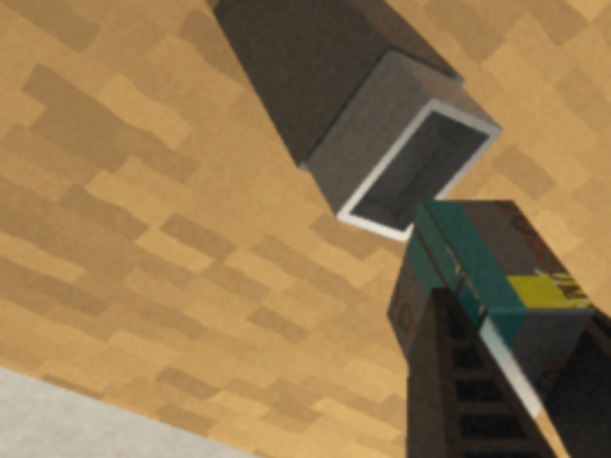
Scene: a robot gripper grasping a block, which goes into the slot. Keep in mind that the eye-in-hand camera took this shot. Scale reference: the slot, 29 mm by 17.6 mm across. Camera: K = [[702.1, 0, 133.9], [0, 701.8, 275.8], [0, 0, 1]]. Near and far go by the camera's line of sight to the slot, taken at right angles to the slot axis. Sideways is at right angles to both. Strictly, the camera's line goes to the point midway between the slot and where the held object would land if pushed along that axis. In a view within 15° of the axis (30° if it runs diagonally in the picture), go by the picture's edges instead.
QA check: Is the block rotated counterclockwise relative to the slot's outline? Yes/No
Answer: Yes

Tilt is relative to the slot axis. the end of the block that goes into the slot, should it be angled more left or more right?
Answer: left

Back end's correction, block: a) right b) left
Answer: a

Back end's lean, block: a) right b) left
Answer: b

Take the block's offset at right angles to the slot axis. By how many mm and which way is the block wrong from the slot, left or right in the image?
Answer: 5.2 mm left

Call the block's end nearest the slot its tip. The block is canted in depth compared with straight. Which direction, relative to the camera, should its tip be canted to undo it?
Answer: Toward the camera

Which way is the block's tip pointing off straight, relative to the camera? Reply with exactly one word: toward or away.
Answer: away
